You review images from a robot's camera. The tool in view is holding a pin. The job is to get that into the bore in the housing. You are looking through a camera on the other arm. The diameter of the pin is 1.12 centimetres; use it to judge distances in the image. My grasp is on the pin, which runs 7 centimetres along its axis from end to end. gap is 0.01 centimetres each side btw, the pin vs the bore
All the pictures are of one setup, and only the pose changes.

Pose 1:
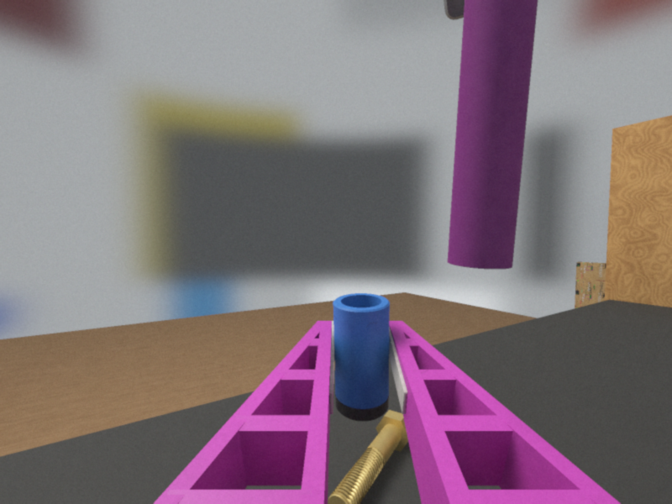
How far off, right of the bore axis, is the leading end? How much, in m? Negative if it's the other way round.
0.026

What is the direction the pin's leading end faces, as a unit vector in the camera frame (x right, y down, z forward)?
[-0.02, 0.99, 0.14]

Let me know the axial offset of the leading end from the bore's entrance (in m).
0.016 m

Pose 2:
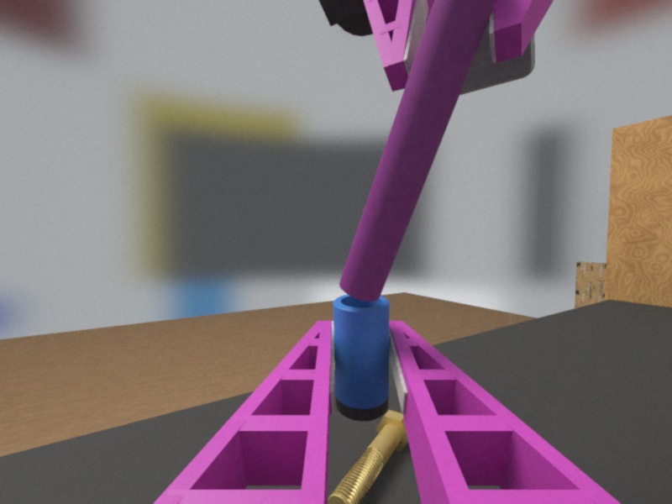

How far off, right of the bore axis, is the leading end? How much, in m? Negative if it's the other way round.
0.000

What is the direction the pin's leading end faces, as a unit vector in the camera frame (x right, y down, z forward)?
[-0.29, 0.89, 0.35]

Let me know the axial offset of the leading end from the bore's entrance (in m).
0.005 m

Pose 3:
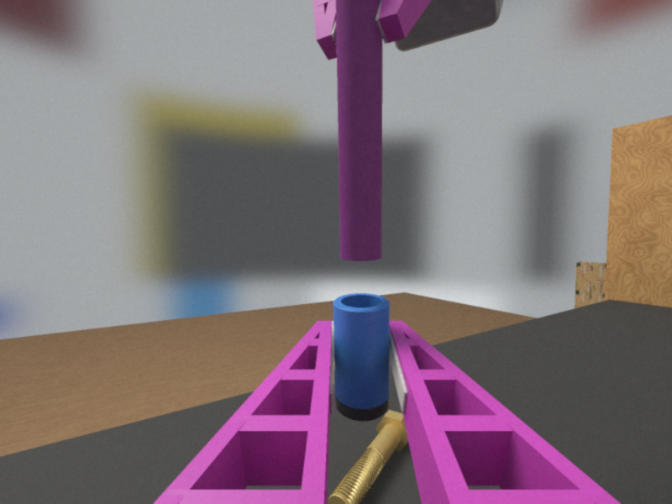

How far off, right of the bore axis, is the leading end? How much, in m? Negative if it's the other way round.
0.000

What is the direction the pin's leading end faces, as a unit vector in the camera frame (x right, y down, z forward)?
[0.02, 0.98, 0.18]

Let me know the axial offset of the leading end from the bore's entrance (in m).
0.012 m

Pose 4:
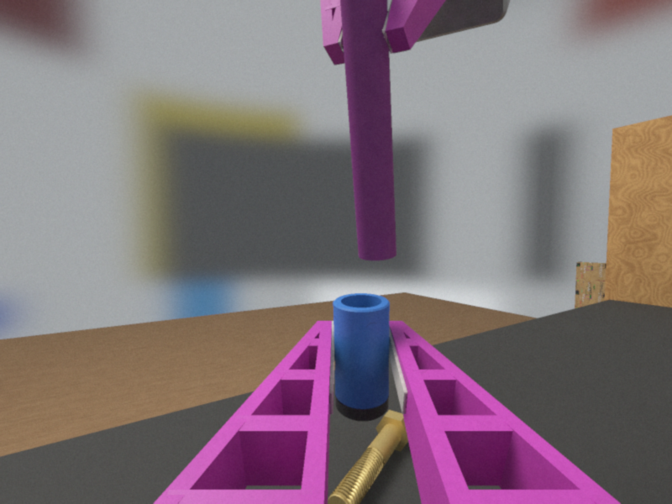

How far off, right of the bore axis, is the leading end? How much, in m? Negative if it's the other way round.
0.005

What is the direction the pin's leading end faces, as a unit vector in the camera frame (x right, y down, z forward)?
[0.09, 0.95, 0.29]

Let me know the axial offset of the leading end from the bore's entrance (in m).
0.012 m

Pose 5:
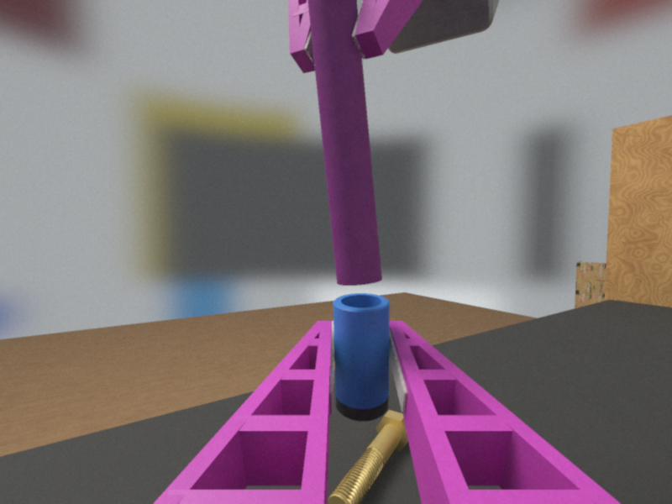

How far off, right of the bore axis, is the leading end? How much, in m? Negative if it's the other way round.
0.000

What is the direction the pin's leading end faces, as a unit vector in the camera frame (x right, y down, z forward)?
[0.10, 0.99, 0.08]

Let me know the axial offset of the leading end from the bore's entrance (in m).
0.008 m

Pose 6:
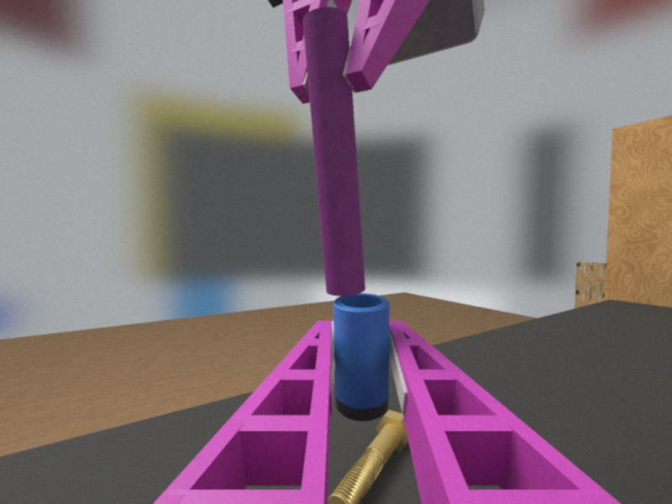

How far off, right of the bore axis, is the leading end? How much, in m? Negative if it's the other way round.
-0.004

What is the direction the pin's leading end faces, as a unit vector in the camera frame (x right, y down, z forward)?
[0.08, 0.98, 0.17]

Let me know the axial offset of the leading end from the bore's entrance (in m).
0.002 m

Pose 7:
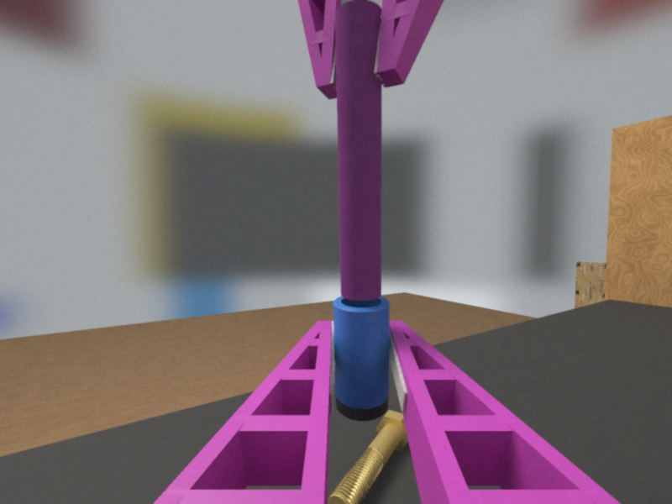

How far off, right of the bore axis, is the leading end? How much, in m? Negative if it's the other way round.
0.000

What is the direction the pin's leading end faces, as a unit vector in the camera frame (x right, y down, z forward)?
[0.02, 0.98, 0.18]

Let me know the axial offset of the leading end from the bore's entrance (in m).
0.002 m

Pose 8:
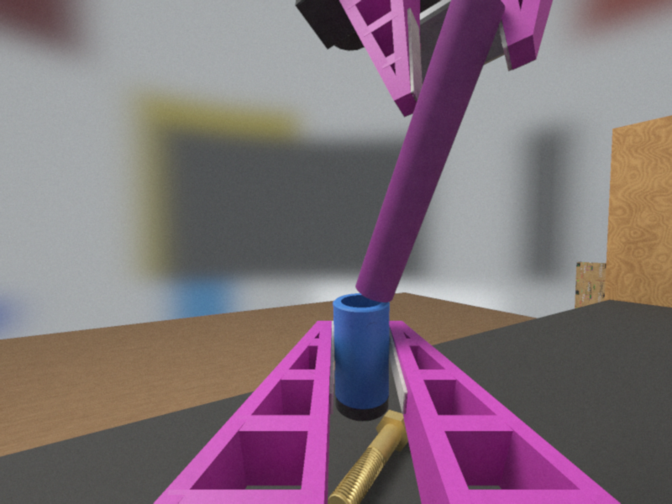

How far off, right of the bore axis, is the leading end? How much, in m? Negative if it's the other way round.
0.004

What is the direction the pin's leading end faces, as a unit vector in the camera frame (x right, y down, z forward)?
[-0.27, 0.90, 0.35]

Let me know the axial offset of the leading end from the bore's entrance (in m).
0.002 m
